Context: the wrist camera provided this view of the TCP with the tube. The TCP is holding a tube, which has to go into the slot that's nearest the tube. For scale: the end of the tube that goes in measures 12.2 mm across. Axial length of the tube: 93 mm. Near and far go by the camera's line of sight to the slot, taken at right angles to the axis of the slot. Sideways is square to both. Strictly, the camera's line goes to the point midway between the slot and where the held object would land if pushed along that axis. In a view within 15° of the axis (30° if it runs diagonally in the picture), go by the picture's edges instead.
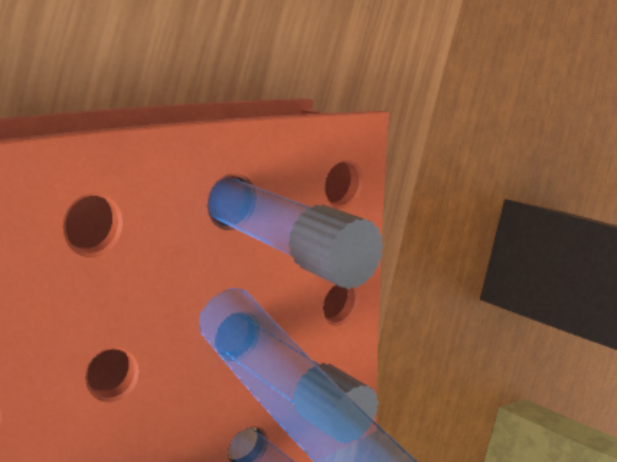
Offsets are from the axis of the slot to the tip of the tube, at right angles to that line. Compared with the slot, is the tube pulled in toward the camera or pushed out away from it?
Pushed out
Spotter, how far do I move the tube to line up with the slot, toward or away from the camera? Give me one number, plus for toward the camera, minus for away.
+13.1 mm
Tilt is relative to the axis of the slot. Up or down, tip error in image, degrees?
Up 12°
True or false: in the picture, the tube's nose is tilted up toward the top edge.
True
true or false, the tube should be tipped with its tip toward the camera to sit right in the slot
false
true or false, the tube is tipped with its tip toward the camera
true
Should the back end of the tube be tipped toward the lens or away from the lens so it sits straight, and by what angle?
Toward the lens, 18°
